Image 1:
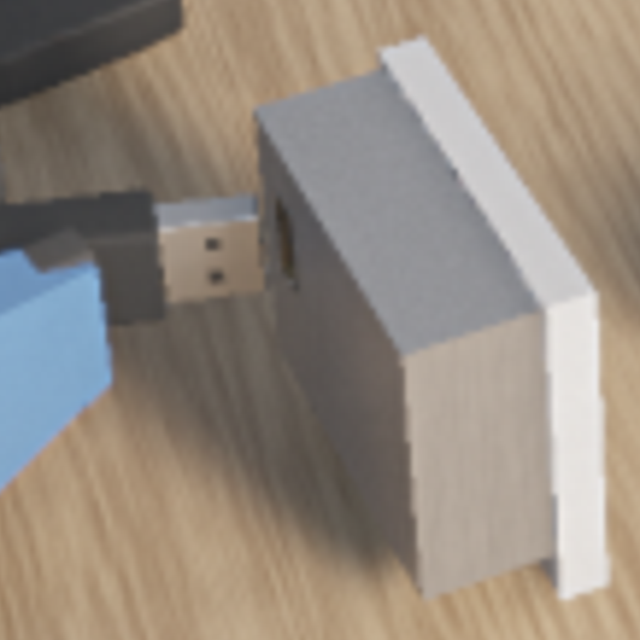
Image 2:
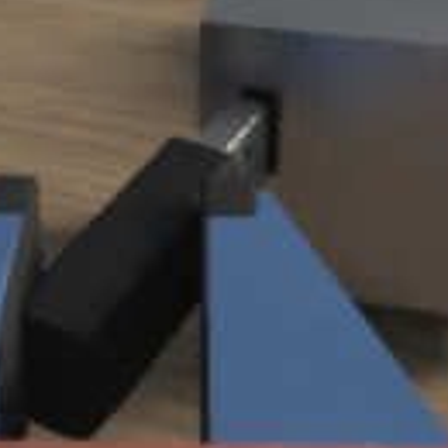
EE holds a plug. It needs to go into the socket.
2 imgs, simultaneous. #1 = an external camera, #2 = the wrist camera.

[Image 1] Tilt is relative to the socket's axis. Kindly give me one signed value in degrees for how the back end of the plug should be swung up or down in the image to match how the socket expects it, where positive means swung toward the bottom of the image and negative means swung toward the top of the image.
+11°
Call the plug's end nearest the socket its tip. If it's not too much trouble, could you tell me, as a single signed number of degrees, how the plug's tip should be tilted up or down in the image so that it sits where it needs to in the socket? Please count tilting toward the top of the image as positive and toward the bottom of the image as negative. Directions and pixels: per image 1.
+11°
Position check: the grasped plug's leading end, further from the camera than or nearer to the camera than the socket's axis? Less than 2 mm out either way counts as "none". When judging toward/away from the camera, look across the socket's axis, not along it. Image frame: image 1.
none
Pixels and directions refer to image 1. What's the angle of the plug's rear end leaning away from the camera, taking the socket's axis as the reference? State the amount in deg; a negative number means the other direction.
13
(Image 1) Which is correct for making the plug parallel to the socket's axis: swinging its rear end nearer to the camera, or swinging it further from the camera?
Nearer
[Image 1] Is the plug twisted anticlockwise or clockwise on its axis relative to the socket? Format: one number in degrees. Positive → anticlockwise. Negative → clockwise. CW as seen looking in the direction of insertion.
0
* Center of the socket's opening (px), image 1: (286, 242)
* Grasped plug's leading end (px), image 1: (262, 242)
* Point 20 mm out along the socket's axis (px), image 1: (125, 294)
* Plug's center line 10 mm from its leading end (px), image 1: (177, 252)
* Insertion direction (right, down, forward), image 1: [0.90, -0.27, 0.35]
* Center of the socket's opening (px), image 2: (259, 132)
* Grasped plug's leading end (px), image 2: (249, 141)
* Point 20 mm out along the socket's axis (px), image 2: (235, 233)
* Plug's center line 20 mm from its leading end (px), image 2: (171, 233)
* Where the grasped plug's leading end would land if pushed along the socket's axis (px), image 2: (252, 129)
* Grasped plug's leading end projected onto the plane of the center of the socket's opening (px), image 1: (283, 236)
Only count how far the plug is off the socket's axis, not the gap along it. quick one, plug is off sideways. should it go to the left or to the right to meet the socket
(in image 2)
to the right
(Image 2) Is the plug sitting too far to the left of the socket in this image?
Yes
